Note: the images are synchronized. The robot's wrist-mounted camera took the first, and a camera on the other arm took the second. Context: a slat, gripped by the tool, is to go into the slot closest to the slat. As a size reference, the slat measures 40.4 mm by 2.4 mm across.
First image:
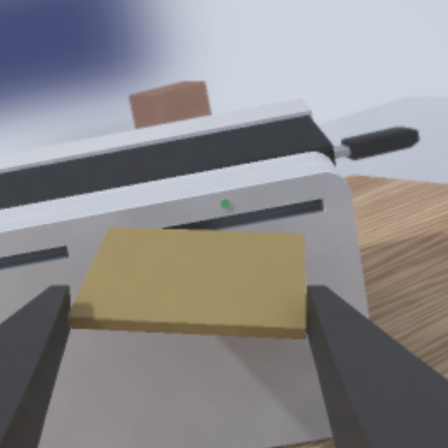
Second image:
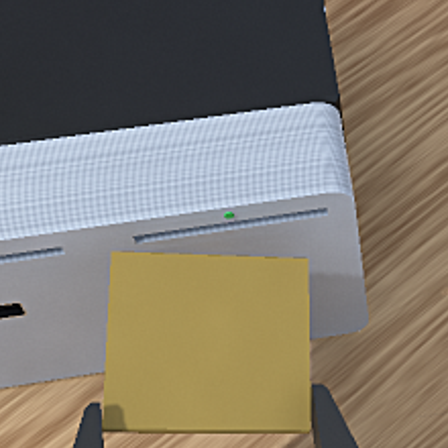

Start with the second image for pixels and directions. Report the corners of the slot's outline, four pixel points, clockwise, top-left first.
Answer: (133, 236), (326, 207), (328, 215), (136, 243)
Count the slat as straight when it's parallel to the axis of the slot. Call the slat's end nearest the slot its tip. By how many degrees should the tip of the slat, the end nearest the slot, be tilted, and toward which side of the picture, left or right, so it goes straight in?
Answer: 6° to the left
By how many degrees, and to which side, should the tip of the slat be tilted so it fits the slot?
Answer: 6° to the left
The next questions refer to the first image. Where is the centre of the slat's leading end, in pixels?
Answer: (206, 235)
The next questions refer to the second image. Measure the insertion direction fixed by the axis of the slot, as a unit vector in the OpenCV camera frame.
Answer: [-0.19, -0.85, 0.50]
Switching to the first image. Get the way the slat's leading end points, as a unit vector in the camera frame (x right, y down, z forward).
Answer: [0.11, -0.43, 0.90]
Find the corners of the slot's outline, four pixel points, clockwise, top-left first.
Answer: (133, 233), (322, 198), (324, 211), (136, 245)
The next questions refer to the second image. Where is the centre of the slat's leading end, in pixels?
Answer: (211, 256)
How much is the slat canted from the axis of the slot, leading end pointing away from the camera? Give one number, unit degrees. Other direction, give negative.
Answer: -8
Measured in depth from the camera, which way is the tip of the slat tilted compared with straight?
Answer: Toward the camera
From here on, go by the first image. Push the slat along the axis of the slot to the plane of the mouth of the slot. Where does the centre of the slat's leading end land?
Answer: (206, 226)
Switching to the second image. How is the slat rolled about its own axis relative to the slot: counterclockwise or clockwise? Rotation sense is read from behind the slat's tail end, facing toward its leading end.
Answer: Clockwise
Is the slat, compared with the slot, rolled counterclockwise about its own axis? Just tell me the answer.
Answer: No
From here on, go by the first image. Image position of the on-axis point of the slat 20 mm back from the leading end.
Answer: (196, 279)
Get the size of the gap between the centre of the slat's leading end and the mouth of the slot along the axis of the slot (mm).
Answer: 7.0
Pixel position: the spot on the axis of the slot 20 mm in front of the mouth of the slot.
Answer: (231, 248)
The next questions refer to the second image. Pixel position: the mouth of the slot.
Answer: (231, 225)
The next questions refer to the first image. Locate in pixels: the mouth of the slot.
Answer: (228, 222)
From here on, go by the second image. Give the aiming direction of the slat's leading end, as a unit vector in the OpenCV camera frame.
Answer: [-0.06, -0.92, 0.39]
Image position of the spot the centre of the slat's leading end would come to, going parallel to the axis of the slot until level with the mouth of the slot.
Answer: (208, 229)
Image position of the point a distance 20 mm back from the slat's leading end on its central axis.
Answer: (209, 345)
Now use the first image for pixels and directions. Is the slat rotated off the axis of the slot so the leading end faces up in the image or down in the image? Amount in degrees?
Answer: 9° up
